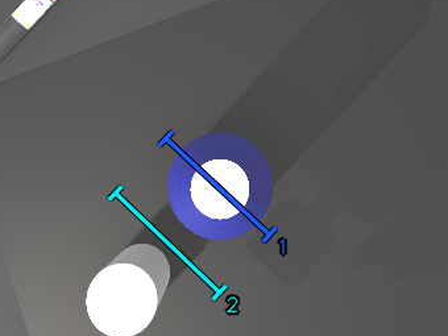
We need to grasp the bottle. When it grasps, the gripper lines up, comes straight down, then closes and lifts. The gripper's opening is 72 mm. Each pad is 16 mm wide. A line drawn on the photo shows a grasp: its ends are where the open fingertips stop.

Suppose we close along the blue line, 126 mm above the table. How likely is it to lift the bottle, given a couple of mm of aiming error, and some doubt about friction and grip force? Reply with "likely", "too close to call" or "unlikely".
likely
